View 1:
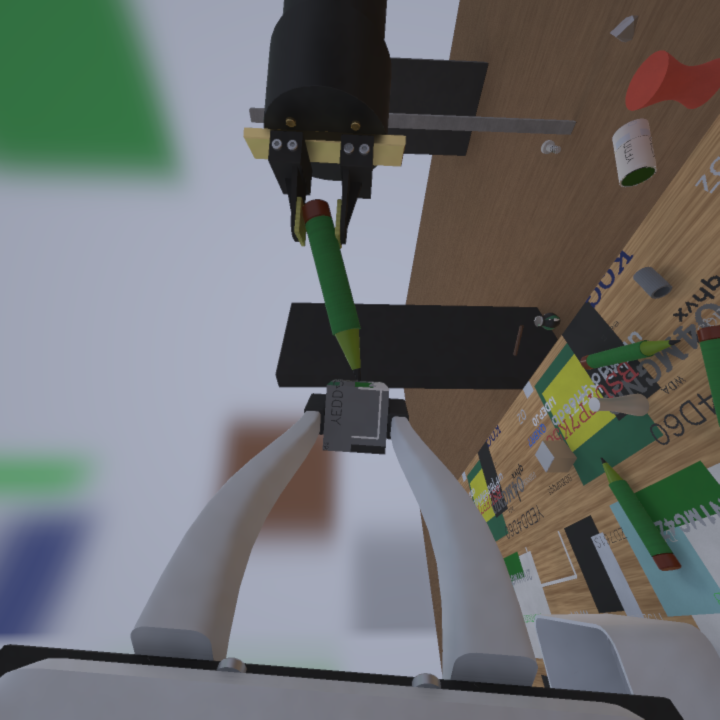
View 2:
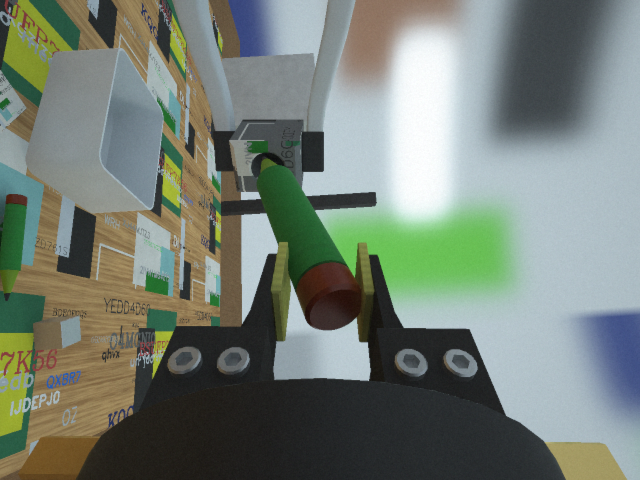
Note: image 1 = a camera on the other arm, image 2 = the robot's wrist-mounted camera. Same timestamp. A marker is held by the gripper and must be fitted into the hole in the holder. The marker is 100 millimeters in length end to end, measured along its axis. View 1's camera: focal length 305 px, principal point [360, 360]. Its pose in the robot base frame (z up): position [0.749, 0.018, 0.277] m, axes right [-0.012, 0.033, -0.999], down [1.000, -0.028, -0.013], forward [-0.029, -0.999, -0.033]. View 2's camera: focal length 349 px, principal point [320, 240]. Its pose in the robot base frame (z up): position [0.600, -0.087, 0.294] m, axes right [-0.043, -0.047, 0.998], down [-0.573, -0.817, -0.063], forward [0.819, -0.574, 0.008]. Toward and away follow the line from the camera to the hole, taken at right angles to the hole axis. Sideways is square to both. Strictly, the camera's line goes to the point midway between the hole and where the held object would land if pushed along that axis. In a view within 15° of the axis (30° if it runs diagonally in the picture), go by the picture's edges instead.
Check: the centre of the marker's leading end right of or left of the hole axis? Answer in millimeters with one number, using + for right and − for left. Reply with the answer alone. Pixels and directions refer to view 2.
-3.5
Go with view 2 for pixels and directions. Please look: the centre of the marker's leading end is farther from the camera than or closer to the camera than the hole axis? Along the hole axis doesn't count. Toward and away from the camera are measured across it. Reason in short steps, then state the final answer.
View 2: leading end at [263, 157], hole at [267, 169]
View 1: leading end at [359, 381], hole at [357, 381]
Let g be the gap along the axis, d the offset away from view 2's camera, and s the offset to the right in view 2
s ≈ -3.5 mm
In view 2 it looks -4.5 mm out along the axis: 0.43 g + 0.9 d + 0.02 s = -4.5
In view 1 it looks 0.2 mm out along the axis: 1.0 g + 0.04 d + 0.02 s = 0.2
Solving: g = 0.5 mm, d = -5.1 mm
Answer: closer
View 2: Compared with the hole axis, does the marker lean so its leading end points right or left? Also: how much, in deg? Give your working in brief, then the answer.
Leading end at [263, 157]
50 mm back along its center line: [288, 210]
If it were straight, that would be at [243, 212]
The difference has a component of 41.8 px right
At about 2.89 px/mm, that's 41.8 / 2.89 = 14.5 mm
Its back end leans asin(14.5 / 50) = 17° that way, so its leading end points left
Answer: left, 17 degrees
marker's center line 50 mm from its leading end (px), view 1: [336, 292]
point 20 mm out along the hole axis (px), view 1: [359, 346]
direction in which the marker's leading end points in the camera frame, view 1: [0.25, 0.97, -0.04]
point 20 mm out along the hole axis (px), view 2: [261, 188]
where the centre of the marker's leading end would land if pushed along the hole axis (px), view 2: [263, 157]
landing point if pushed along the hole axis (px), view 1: [359, 382]
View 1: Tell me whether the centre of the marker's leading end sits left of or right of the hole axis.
right
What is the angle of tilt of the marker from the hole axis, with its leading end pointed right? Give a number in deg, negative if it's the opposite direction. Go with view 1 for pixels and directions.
18
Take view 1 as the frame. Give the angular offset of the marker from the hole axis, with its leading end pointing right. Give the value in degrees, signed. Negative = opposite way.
18
